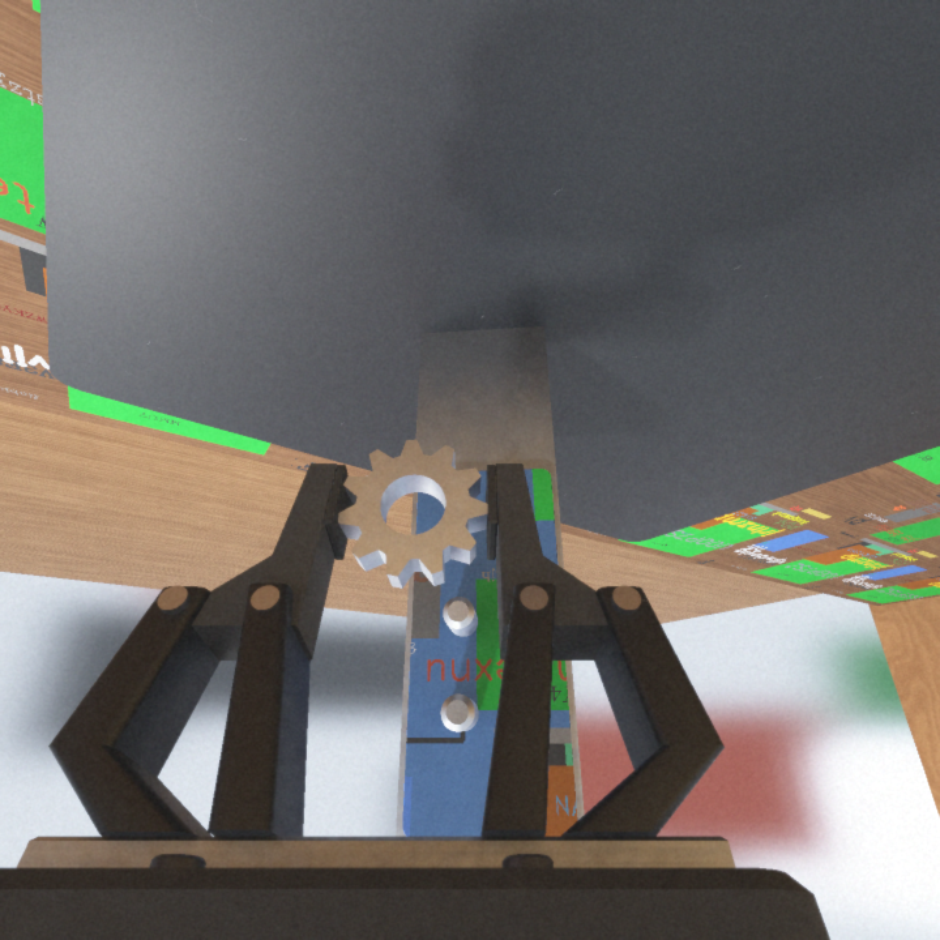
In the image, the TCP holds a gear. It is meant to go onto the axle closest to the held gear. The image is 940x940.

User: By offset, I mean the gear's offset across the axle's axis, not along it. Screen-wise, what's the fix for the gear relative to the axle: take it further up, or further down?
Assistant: Take it further down on the screen.
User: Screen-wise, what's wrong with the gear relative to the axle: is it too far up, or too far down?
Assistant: It's too far up on the screen.
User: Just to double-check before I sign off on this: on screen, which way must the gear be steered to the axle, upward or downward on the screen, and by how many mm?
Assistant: Downward, 3 mm
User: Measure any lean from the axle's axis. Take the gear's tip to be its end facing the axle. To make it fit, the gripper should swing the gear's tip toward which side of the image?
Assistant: Right
